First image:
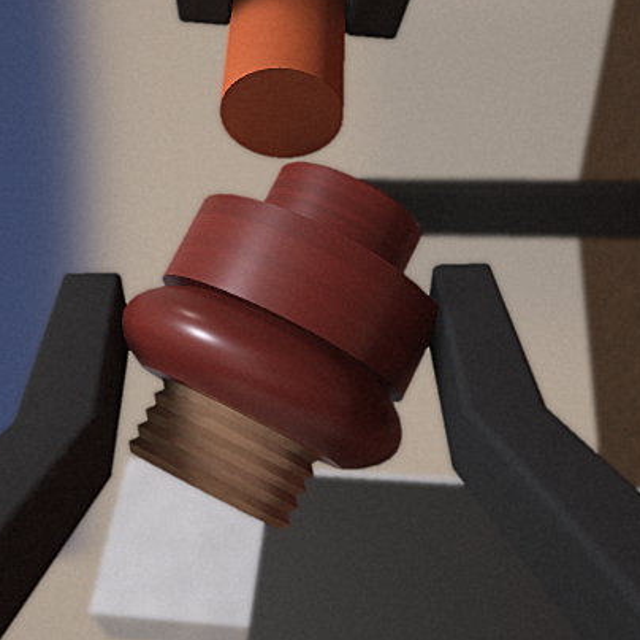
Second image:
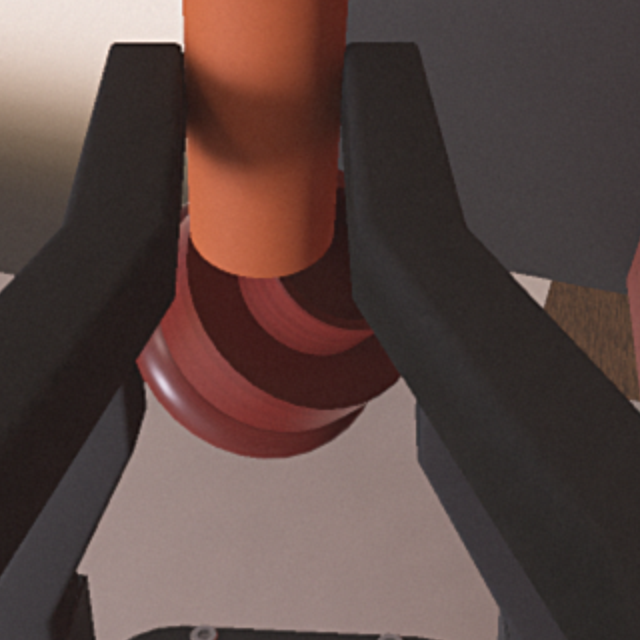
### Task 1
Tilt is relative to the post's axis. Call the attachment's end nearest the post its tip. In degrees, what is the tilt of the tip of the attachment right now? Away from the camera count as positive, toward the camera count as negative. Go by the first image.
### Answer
-21°
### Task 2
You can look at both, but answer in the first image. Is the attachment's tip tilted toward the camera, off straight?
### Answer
Yes.
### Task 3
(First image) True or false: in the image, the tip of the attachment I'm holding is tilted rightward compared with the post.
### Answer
True
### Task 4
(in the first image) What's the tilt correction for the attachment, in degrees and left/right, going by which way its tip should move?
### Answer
24° left
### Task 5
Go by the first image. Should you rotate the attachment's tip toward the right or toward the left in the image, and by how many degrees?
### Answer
Toward the left, 24°
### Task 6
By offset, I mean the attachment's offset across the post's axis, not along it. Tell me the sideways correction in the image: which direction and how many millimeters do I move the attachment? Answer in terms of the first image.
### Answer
Left, 10.1 mm
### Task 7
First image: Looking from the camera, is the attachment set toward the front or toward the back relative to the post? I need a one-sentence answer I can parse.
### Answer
It is set toward the back.
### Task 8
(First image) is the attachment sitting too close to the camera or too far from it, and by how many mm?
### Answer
too far from the camera, 6.7 mm
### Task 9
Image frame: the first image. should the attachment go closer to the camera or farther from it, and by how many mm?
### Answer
closer to the camera, 6.7 mm
